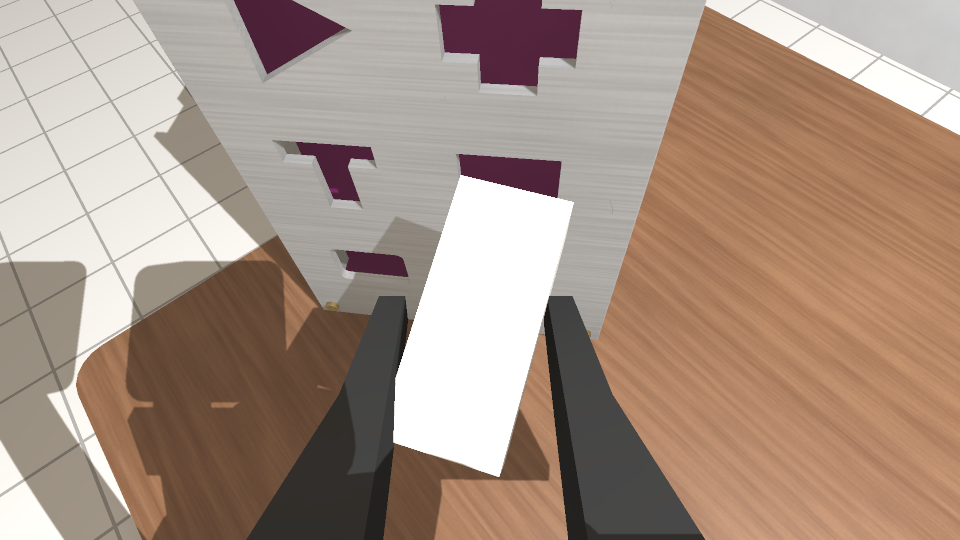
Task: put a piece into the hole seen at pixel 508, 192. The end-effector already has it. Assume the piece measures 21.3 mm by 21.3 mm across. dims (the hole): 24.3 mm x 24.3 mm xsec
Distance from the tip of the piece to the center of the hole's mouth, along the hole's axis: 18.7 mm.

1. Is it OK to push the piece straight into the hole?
Not yet. Swing the piece's rear end 7.8° right and 19.2° toward the camera, pivoting on its tip. Shift the piece 2.5 mm left and 17.7 mm away from the camera. Then push it straight in.
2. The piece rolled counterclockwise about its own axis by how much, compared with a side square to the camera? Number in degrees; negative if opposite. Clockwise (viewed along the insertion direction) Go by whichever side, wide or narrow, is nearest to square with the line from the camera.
6.7
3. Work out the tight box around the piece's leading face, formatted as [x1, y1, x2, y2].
[460, 175, 573, 237]
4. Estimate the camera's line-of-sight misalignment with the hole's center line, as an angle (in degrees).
50.1°
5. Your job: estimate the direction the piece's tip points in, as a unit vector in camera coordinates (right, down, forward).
[0.28, -0.94, 0.20]
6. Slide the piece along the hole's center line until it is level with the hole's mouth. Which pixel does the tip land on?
[526, 141]
